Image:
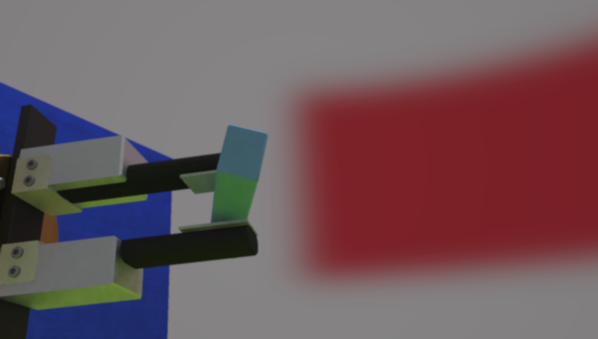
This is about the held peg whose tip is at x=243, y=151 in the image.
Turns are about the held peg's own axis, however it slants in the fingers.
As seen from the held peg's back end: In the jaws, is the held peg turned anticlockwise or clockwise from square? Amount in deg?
Anticlockwise, 13 degrees
